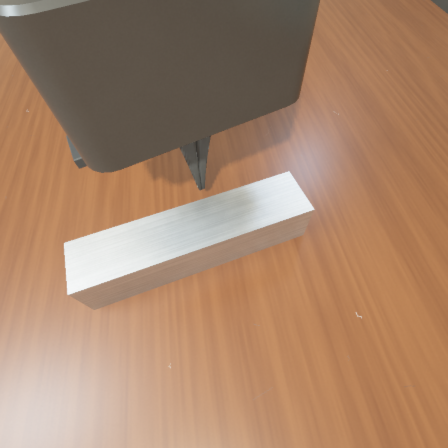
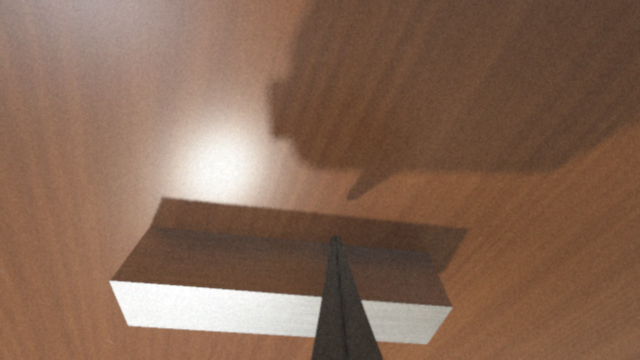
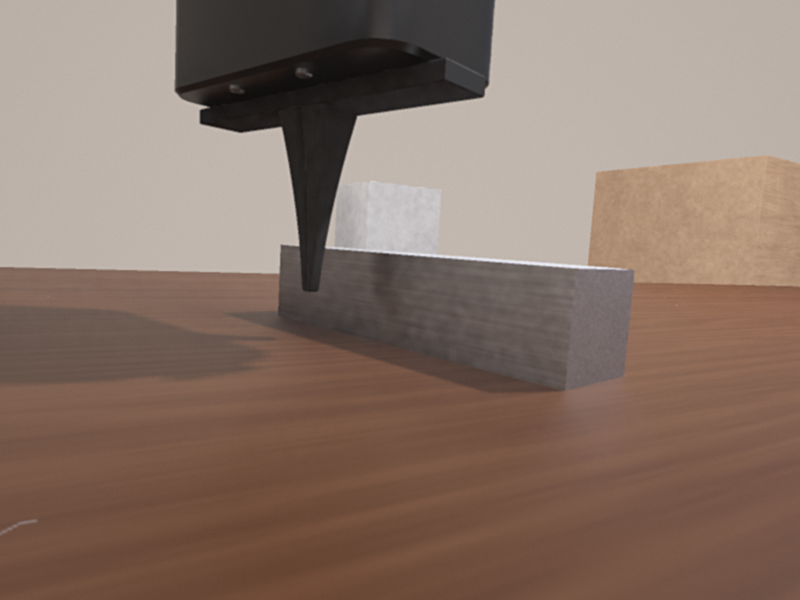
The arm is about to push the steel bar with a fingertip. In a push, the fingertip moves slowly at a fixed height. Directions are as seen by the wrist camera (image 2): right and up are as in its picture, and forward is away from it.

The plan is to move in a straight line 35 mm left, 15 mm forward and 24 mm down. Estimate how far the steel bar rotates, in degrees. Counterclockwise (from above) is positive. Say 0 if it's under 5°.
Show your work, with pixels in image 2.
The push goes from [335, 238] to [262, 281].
In image 2, it goes mostly left.
The center of mass is at [290, 286].
The push's line passes above the center of mass.
Pushing left, above the center of mass, turns it counterclockwise.
Answer: 12

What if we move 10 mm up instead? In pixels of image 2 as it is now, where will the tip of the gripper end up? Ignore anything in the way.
[335, 215]

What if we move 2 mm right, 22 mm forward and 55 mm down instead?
[336, 337]

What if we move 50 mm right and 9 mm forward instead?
[441, 234]

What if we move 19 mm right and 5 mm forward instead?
[377, 237]
